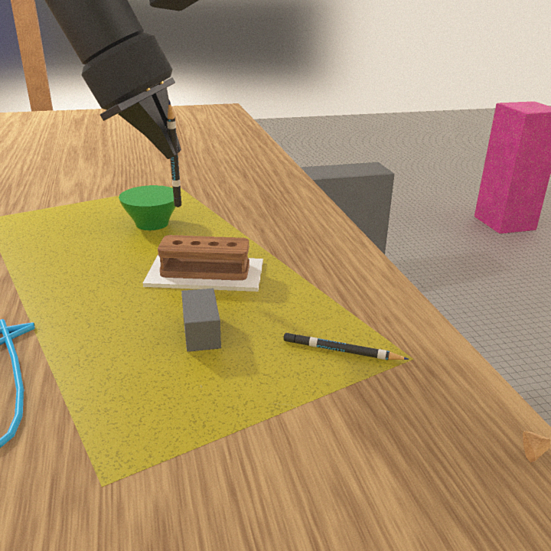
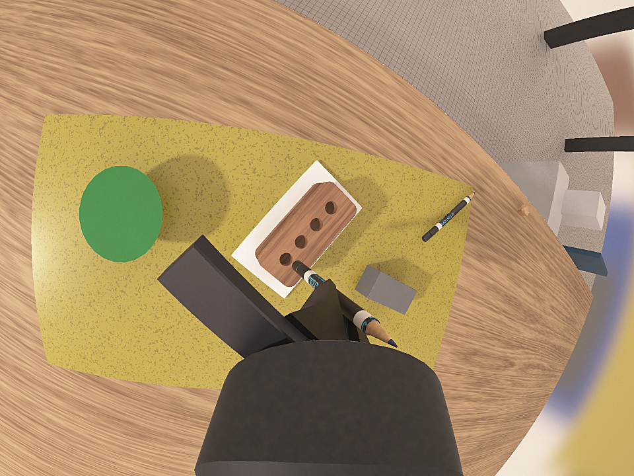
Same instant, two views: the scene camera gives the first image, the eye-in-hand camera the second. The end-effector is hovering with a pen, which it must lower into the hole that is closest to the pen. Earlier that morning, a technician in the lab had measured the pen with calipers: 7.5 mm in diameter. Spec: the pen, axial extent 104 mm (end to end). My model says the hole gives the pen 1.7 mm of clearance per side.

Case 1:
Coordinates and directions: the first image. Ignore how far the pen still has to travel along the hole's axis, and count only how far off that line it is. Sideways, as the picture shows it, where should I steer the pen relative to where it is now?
Further left
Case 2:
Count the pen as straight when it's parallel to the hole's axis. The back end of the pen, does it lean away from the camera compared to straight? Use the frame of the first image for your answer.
No
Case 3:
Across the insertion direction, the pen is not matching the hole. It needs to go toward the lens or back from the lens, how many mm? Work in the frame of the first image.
Toward the lens, 3.0 mm.
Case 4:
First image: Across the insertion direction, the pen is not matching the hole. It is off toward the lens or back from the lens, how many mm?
Back from the lens, 3.0 mm.
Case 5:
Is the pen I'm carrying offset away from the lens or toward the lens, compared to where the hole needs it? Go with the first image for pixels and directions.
It's offset away from the lens.
